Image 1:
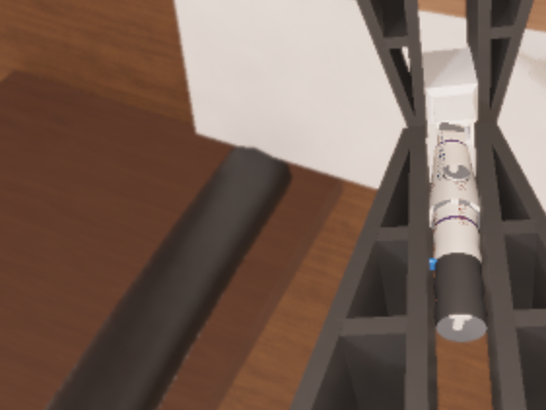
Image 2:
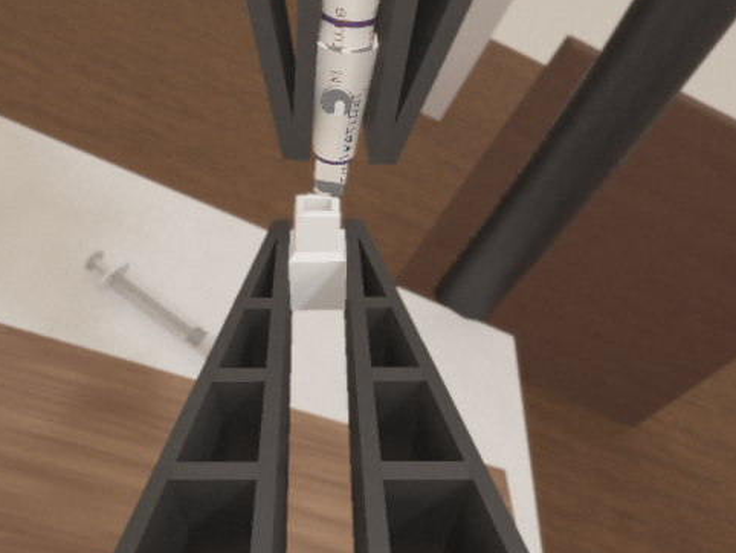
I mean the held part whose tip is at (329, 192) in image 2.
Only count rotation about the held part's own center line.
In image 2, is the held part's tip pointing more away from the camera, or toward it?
away
